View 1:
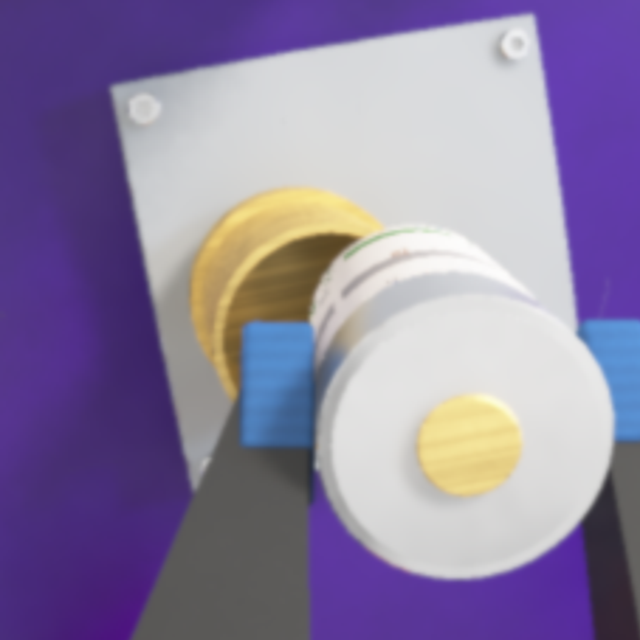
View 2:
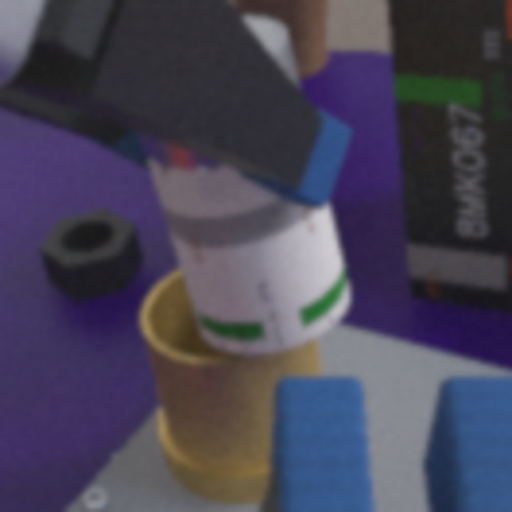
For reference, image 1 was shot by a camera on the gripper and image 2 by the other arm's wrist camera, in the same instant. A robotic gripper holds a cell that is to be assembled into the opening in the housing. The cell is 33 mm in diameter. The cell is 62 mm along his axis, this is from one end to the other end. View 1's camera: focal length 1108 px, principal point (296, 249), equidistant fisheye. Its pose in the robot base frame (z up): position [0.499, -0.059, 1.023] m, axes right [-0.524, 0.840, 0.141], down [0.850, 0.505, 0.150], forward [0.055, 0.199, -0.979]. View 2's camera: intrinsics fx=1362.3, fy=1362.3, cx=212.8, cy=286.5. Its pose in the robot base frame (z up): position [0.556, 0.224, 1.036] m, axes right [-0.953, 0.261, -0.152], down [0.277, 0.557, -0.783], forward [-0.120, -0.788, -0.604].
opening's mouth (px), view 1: (330, 338)
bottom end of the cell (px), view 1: (411, 326)
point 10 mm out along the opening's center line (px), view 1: (341, 353)
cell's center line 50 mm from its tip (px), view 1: (454, 415)
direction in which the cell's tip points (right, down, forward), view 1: [0.00, -0.14, 0.99]
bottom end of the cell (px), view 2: (274, 309)
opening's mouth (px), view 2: (225, 306)
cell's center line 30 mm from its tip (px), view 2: (241, 189)
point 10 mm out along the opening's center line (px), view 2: (219, 270)
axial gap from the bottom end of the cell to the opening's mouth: 3.1 mm
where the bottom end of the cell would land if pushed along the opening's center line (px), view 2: (276, 320)
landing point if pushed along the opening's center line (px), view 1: (407, 322)
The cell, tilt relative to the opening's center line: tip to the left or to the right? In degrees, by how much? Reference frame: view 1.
right, 8 deg
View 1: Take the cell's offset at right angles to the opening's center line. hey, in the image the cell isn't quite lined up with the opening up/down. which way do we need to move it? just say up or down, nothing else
down
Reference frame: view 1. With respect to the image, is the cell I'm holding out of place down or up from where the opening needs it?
up
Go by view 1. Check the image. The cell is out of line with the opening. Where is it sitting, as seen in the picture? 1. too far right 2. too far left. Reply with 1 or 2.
1
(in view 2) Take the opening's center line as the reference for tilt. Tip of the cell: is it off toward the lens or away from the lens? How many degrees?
Toward the lens, 6°
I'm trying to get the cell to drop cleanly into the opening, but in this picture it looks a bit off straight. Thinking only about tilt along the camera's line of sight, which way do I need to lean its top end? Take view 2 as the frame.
Toward the camera
